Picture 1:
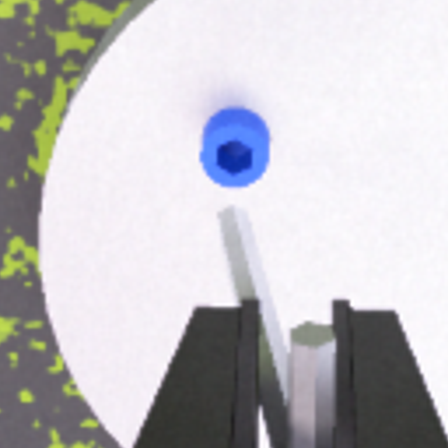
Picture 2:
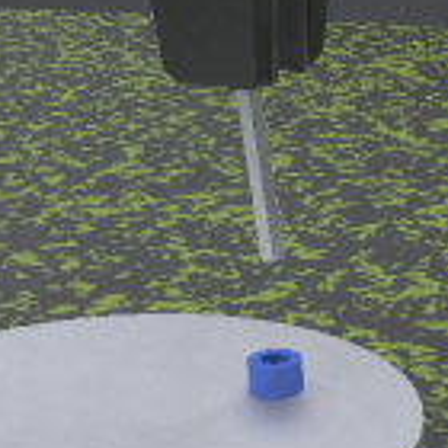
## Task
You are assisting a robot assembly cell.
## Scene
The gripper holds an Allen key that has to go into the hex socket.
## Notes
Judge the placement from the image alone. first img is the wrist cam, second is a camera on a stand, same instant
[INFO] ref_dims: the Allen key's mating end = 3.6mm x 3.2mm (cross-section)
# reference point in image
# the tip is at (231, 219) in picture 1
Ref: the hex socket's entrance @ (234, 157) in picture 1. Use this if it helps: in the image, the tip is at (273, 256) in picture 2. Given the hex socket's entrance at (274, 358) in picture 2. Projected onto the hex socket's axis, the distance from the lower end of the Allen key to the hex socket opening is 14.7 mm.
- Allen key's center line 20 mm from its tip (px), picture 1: (261, 331)
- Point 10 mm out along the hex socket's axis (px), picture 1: (230, 202)
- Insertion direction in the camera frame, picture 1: [0.00, -0.30, 0.95]
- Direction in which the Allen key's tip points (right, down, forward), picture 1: [-0.17, -0.31, 0.93]
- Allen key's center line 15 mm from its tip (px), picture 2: (258, 154)
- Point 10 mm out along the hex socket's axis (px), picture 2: (272, 288)
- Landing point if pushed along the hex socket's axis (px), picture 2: (277, 360)
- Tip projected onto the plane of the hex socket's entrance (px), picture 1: (237, 151)

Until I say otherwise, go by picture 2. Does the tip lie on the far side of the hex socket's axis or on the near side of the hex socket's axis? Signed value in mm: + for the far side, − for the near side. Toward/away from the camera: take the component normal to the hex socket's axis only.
-0.6

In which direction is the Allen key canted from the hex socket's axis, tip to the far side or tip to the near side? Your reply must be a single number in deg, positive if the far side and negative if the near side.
+8.2

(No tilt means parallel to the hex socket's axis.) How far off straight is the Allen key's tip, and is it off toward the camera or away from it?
8.2°, away from the camera

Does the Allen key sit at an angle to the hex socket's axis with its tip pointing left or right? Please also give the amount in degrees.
5.9° right

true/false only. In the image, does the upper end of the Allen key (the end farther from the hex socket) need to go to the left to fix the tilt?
false

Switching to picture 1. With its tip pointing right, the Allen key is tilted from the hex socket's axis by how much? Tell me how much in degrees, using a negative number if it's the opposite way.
-10.1

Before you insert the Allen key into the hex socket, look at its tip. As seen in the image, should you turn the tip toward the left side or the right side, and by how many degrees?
The right side, 10.1 degrees
